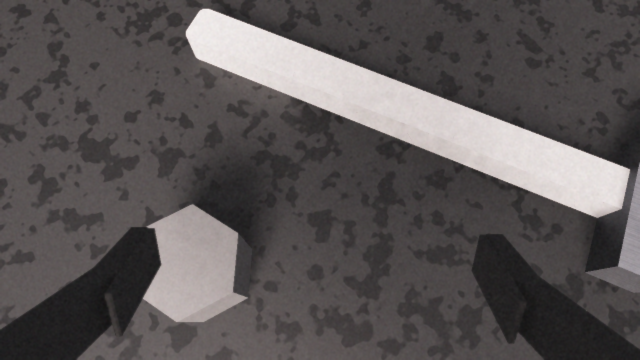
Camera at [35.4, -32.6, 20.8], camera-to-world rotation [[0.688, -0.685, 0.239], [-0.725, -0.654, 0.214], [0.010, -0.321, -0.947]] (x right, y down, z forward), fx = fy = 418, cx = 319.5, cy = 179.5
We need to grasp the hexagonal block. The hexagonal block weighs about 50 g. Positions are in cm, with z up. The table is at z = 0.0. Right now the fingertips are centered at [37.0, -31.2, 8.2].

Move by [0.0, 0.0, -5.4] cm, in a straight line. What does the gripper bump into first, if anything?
The hexagonal block

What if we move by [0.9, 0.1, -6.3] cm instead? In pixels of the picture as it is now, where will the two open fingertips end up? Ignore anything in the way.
[222, 255] and [433, 259]

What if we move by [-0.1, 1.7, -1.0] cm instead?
[134, 218] and [421, 224]
